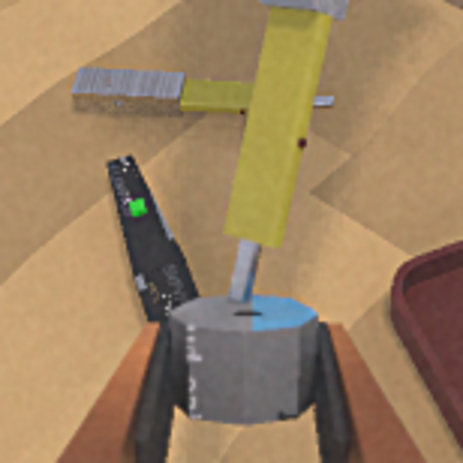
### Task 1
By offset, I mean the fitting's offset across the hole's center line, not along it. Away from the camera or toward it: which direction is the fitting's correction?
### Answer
Toward the camera.

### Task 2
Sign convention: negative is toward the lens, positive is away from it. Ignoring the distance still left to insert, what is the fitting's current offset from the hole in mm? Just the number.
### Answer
7.3

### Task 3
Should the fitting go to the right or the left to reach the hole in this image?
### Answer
The right

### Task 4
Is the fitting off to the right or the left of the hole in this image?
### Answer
The left

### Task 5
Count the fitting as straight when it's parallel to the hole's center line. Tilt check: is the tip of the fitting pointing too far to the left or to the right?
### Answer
left

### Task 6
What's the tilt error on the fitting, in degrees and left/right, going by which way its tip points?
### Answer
12° left

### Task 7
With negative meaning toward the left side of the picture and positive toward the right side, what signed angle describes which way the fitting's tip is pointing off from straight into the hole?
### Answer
-12°
